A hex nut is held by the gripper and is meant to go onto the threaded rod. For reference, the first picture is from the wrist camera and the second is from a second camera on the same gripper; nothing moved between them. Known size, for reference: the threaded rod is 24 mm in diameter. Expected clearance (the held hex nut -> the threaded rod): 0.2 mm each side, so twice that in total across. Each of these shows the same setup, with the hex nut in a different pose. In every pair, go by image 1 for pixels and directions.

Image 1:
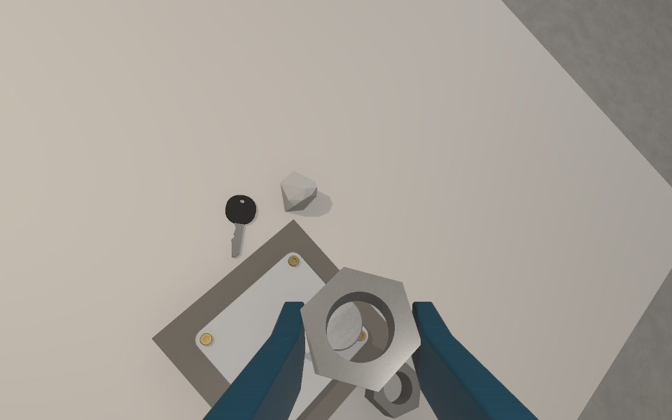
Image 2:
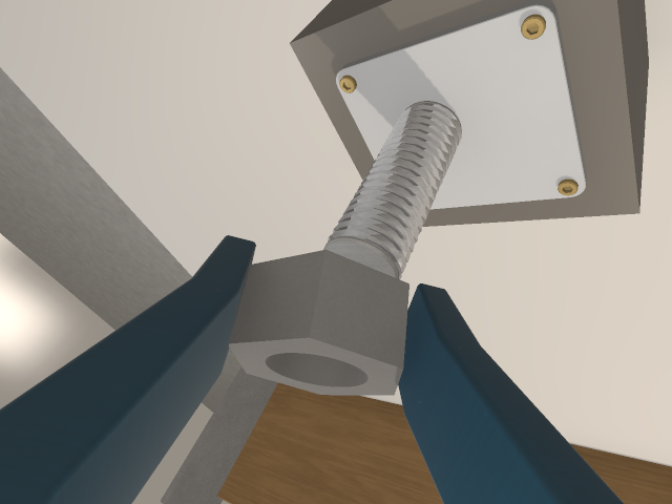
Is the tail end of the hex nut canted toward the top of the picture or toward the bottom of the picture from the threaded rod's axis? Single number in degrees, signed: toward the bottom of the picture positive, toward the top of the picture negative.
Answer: -5.9
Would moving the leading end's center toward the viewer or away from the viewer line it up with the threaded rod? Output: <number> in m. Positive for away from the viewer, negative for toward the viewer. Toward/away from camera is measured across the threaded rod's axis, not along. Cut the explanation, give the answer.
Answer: -0.0028
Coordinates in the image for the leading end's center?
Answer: (357, 332)

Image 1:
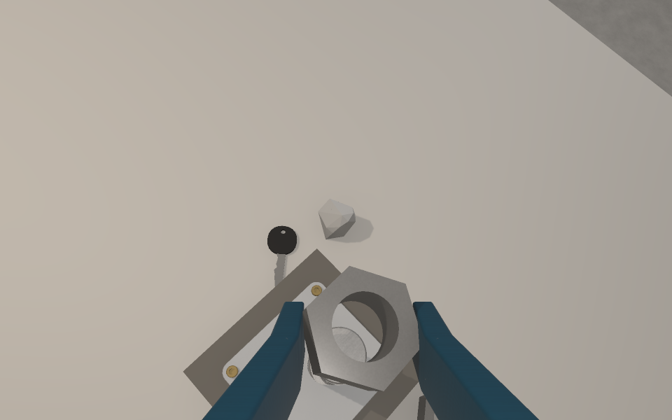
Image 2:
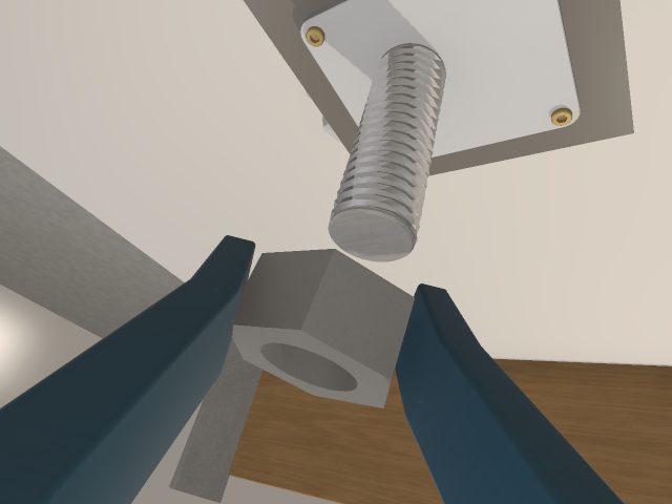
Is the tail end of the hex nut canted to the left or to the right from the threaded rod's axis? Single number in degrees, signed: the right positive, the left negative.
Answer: 5.5
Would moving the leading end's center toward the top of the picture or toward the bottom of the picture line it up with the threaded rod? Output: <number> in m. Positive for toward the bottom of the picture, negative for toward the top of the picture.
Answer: 0.0076
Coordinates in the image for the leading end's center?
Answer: (353, 332)

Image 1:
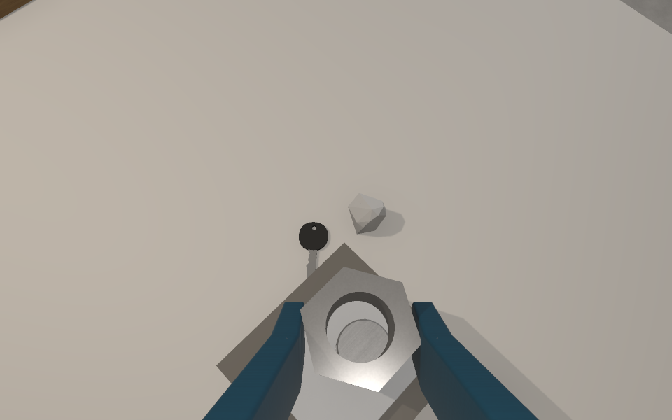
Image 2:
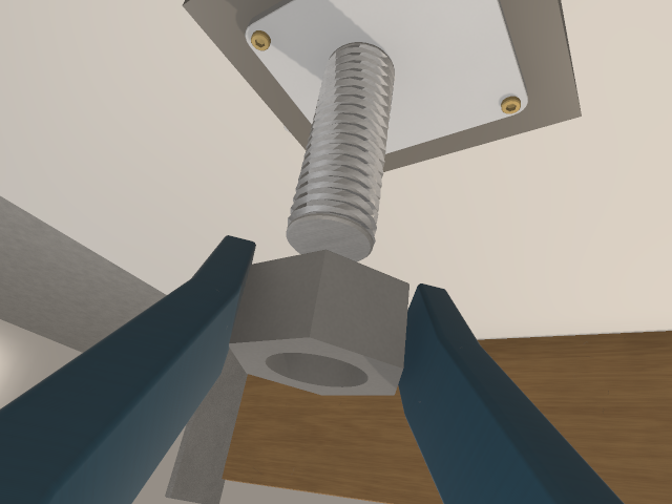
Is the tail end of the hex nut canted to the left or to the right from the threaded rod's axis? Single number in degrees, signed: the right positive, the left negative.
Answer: 0.0
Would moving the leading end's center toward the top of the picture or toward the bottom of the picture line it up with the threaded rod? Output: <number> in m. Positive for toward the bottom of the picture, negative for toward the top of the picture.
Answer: 0.0049
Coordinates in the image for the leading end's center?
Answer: (357, 332)
